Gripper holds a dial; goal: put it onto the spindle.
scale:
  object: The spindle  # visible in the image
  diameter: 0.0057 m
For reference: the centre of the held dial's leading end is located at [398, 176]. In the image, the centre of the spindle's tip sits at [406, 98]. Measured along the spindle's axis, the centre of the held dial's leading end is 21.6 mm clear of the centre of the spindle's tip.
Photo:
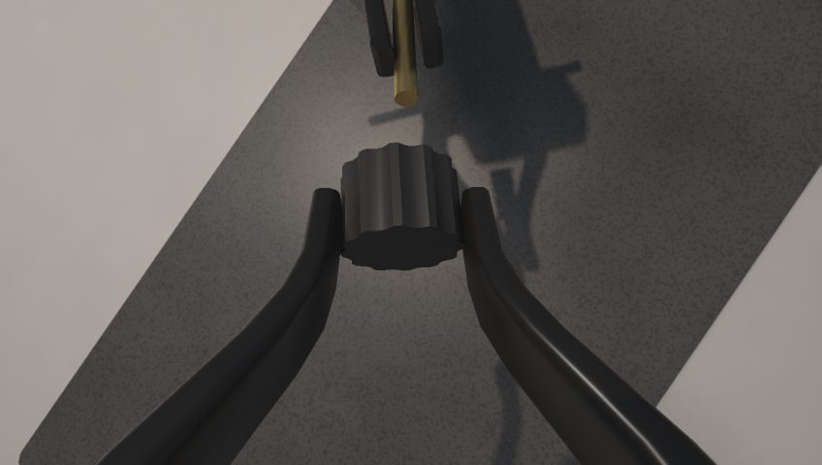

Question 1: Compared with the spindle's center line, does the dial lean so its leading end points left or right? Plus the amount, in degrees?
Left, 1°
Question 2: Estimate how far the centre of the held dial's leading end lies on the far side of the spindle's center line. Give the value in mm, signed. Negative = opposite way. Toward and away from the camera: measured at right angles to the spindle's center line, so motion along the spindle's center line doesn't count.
-0.1
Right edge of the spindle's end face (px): [418, 98]
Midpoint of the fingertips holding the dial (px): [401, 205]
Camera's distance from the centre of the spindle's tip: 11.2 cm
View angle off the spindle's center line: 50°
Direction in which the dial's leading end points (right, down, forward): [-0.06, -0.92, 0.40]
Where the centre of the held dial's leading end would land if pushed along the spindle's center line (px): [396, 98]
